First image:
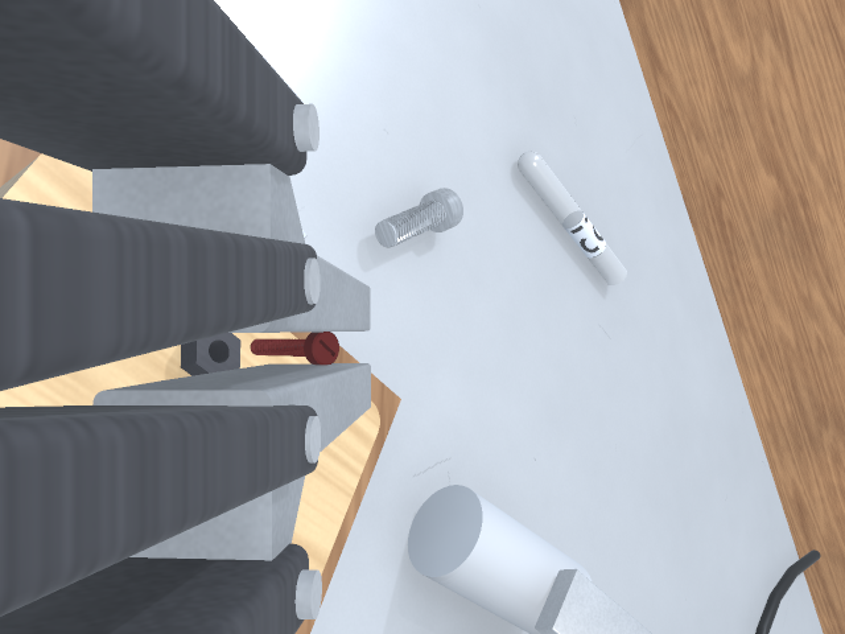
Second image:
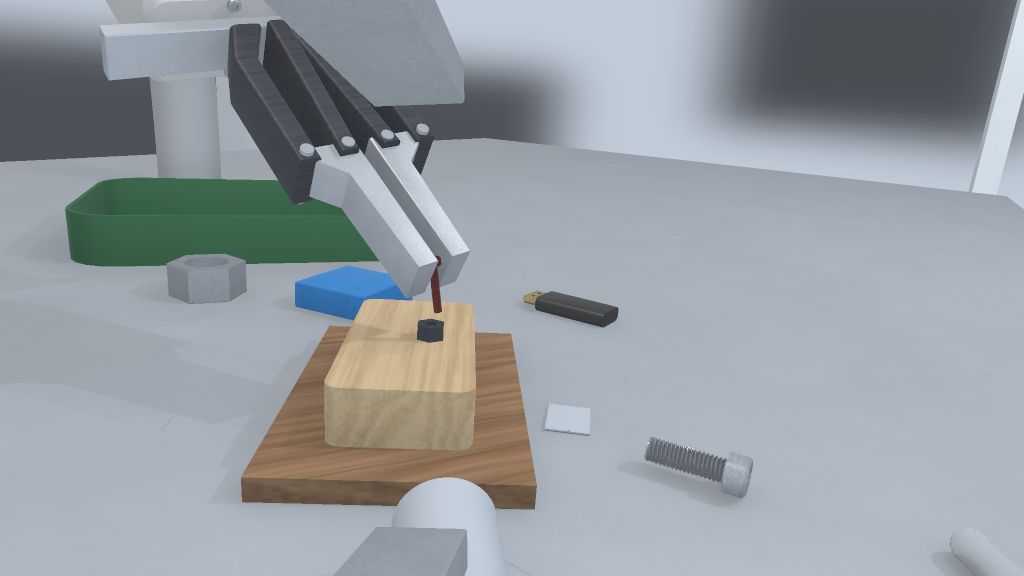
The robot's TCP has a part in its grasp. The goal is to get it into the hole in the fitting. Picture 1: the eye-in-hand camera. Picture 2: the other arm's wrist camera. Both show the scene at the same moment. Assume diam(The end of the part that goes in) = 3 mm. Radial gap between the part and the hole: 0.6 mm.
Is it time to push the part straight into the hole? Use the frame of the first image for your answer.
Not yet. Tilt the part's back end 9° toward the top of the picture and 2° further from the camera, pivoting on its leading end. Shift the part 1 mm toward the top of the picture and 4 mm nearer to the camera. Then guide it straight in.
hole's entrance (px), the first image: x=219, y=351
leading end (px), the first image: x=256, y=347
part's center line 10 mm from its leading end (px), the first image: x=291, y=347
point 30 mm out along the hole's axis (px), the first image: x=326, y=322
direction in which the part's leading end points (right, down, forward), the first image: [-0.73, 0.02, 0.68]
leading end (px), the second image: x=437, y=311
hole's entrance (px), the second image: x=430, y=323
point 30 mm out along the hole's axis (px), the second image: x=434, y=239
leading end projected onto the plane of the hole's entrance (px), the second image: x=437, y=327
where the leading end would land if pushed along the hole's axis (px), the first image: x=239, y=351
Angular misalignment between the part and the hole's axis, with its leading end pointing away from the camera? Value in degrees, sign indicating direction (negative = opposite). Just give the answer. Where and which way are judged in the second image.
5
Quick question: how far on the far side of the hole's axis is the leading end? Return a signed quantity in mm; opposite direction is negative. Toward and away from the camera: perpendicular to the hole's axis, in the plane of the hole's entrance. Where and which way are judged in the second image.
-3
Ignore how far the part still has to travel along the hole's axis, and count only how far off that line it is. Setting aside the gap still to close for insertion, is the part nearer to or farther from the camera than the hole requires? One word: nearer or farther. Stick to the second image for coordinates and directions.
nearer
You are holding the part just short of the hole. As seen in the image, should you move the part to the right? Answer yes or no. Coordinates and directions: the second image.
No
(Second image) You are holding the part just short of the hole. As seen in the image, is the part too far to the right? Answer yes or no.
Yes
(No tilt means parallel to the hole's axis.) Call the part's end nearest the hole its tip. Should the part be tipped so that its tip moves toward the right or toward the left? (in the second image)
Its tip should move toward the left.
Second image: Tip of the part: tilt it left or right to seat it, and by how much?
Left by 8°
